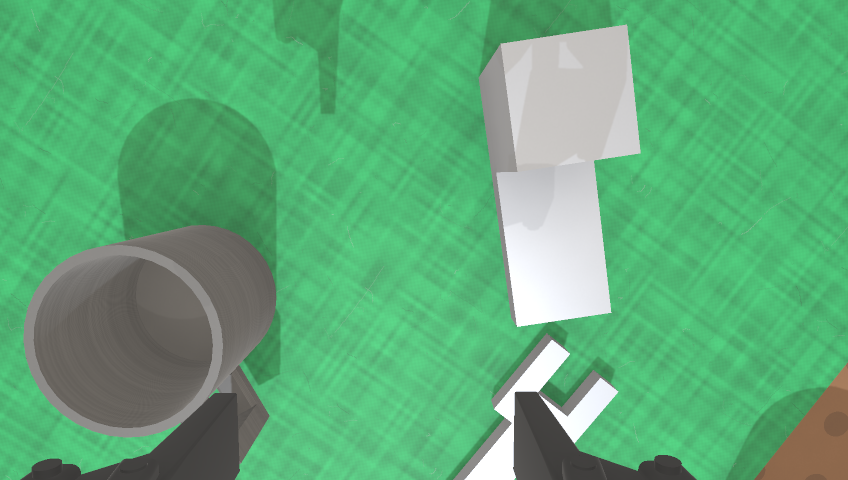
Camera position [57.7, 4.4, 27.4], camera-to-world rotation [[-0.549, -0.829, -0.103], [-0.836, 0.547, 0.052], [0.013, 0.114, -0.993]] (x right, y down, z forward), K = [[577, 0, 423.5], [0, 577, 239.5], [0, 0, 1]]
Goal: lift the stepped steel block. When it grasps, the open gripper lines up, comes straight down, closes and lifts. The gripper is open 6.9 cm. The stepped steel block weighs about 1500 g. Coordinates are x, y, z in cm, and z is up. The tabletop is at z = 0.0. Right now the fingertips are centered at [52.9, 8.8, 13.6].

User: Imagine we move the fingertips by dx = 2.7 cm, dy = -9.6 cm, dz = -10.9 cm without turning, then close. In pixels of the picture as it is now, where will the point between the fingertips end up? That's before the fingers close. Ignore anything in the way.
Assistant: [545, 147]

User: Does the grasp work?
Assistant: Yes.
